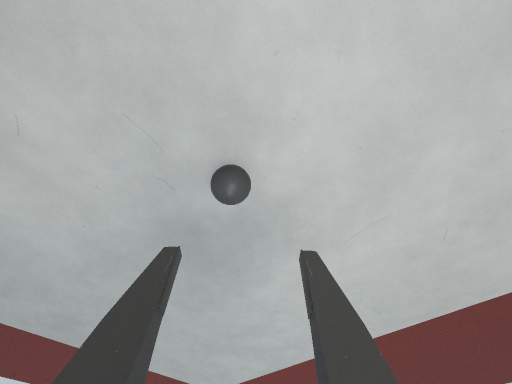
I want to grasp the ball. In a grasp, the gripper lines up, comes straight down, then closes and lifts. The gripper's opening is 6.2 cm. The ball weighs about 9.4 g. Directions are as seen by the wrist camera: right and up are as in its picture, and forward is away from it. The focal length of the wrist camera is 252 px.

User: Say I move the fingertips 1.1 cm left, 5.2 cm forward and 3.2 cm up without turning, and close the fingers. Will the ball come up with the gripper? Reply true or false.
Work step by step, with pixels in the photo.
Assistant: Open fingertips: (187, 190) and (272, 192)
Their height above the table: 2.6 cm
Way in: clear.
The fingers overlap it by 0.5 cm from their tips.
They meet a corner or a slope.
That's too steep for friction to hold.
Answer: false
